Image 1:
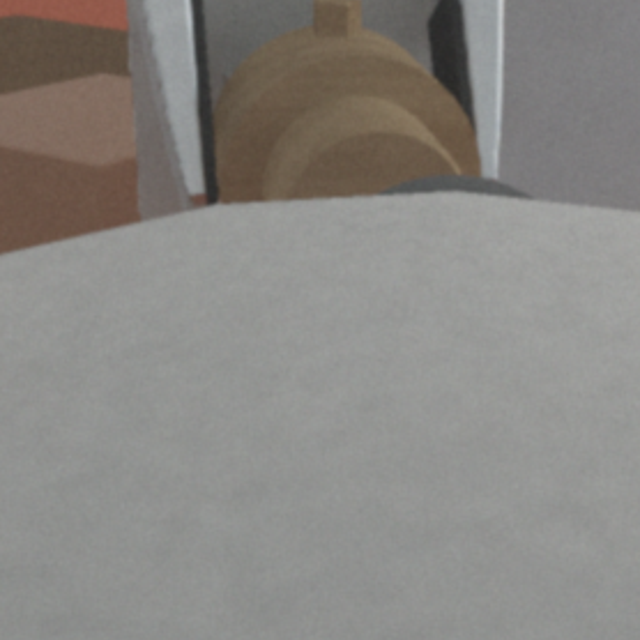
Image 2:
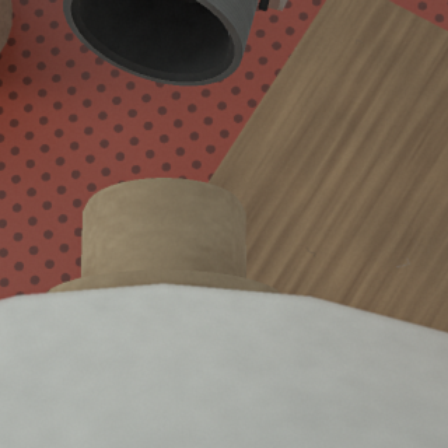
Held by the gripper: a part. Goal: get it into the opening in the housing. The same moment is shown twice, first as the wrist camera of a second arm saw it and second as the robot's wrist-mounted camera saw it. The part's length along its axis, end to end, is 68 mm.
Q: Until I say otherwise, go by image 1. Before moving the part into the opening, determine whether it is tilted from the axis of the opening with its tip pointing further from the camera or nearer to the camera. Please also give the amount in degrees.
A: Further, 1°
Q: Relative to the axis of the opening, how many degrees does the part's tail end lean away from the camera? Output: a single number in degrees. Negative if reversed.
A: -1
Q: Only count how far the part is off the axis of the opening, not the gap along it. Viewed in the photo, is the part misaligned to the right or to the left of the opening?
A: Left
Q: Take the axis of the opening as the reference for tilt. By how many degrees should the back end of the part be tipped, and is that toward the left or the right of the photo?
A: 15°, toward the right.
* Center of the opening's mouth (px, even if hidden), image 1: (452, 313)
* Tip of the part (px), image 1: (376, 223)
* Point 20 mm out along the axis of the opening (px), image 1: (454, 251)
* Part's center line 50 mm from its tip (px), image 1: (314, 117)
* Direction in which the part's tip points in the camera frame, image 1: [0.24, 0.37, -0.90]
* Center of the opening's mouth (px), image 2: (152, 34)
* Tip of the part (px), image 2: (163, 209)
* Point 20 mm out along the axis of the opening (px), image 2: (117, 148)
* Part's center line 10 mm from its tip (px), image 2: (163, 272)
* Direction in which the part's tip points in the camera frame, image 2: [0.01, -0.98, 0.21]
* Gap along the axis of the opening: 27.9 mm
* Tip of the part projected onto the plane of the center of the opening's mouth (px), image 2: (211, 47)
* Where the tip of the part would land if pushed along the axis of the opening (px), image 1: (358, 305)
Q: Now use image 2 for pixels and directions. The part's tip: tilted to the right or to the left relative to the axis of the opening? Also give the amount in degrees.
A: Left, 15°
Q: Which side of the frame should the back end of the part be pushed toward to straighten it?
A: Left
